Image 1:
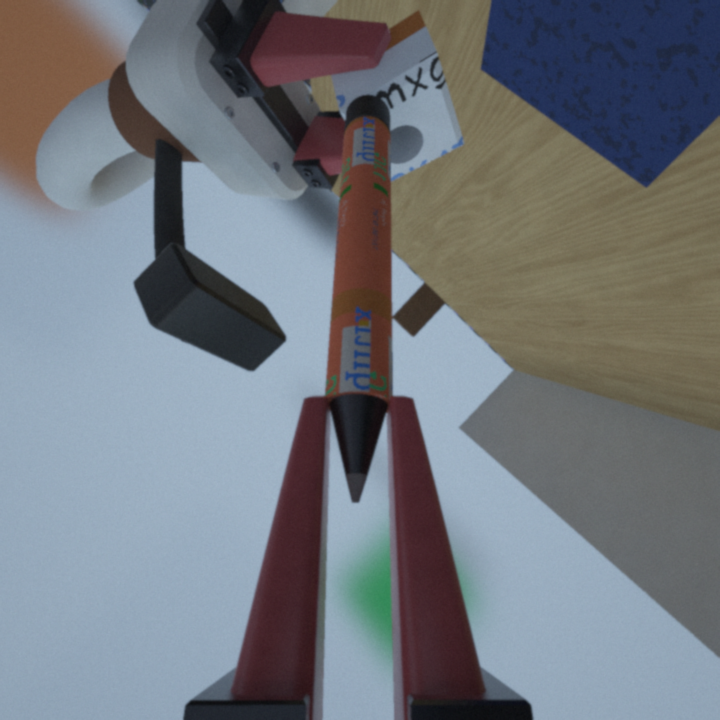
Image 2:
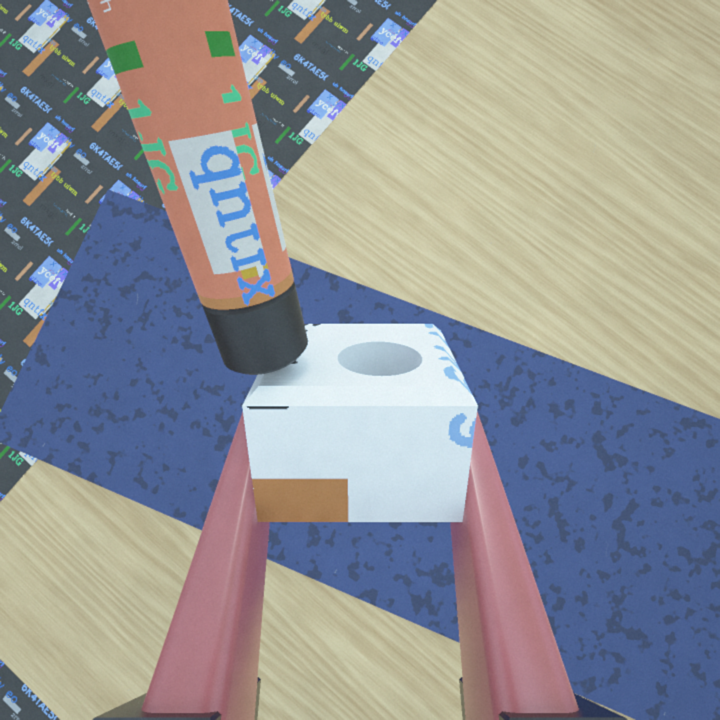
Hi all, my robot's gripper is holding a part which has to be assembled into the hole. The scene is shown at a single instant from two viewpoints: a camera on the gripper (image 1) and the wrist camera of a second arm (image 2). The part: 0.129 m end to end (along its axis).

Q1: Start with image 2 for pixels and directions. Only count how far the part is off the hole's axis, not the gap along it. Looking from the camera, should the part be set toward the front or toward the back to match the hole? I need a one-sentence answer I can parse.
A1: It should be set toward the back.
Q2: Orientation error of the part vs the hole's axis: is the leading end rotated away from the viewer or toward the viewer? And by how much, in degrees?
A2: 8° away
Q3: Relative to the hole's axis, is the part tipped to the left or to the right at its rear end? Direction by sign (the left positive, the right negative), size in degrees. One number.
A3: 9
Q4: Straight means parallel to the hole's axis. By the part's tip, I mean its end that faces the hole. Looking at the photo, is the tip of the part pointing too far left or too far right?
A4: It's pointing too far right.
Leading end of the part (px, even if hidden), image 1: (367, 115)
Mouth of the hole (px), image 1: (402, 145)
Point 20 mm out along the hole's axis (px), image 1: (413, 182)
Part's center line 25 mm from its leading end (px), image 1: (366, 163)
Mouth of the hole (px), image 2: (379, 357)
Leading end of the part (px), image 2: (267, 353)
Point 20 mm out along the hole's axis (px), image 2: (381, 254)
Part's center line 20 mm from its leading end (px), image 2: (234, 245)
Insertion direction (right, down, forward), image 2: [0.00, 0.91, 0.41]
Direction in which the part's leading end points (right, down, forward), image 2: [0.14, 0.83, 0.54]
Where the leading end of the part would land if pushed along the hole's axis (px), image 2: (269, 370)
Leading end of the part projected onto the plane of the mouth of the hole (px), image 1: (366, 109)
